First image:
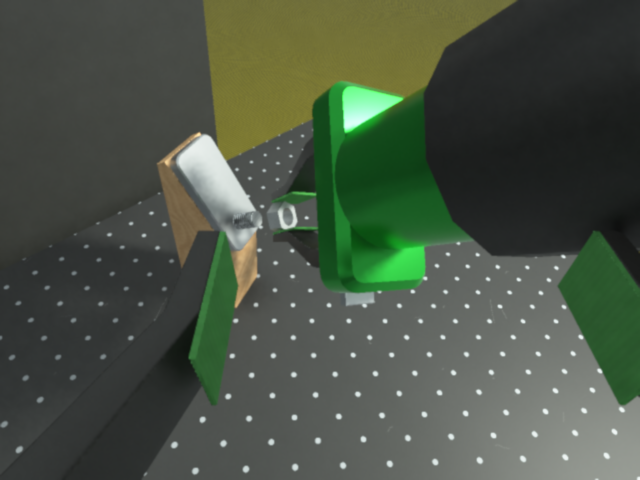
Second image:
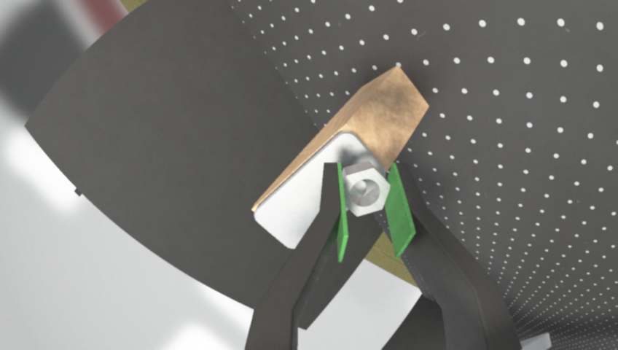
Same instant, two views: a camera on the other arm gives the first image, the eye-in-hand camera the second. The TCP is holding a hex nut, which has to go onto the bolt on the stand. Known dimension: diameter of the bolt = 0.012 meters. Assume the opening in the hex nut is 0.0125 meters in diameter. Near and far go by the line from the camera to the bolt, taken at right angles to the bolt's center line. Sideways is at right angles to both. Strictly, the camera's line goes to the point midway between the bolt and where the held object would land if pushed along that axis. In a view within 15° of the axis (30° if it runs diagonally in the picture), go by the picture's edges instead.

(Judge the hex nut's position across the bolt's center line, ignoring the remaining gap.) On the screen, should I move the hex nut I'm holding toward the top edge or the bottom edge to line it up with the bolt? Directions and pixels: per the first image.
top

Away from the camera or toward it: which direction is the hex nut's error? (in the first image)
Away from the camera.

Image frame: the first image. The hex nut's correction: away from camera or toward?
Toward the camera.

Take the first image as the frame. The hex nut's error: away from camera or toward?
Away from the camera.
